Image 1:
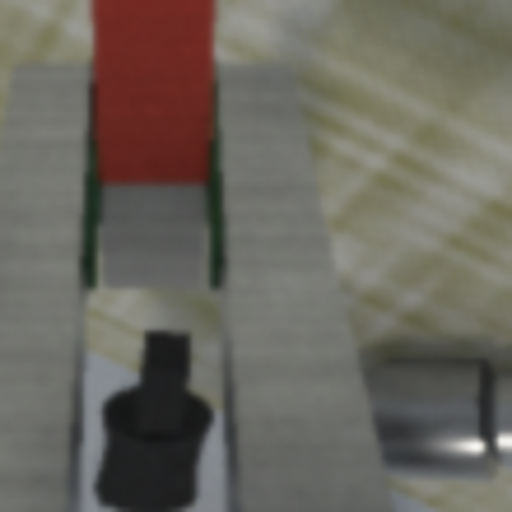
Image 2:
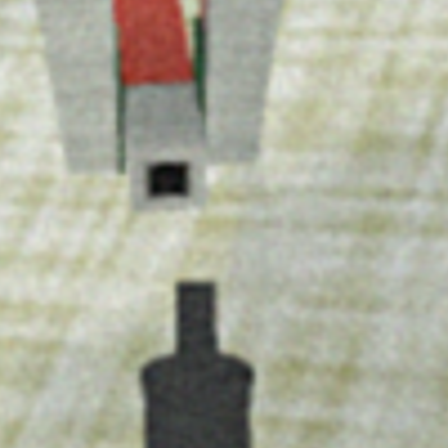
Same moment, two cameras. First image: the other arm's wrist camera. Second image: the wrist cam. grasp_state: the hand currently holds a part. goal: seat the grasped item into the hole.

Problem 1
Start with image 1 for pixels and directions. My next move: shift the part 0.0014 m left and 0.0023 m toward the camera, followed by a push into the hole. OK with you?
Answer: No. Swing the part's back end 5 degrees right and 2 degrees toward the camera, pivoting on its leading end. Then make that move, and push it straight in.
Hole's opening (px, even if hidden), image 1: (153, 249)
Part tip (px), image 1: (168, 349)
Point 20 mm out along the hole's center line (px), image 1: (153, 384)
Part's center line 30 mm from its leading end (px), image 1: (144, 500)
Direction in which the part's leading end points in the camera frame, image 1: [0.08, -0.74, -0.67]
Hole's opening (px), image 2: (168, 179)
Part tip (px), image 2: (195, 295)
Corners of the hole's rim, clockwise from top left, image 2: (145, 163), (190, 160), (191, 196), (146, 199)
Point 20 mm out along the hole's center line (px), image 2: (184, 294)
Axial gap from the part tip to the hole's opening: 0.0175 m
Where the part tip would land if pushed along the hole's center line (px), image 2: (181, 195)
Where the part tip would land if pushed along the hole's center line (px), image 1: (169, 229)
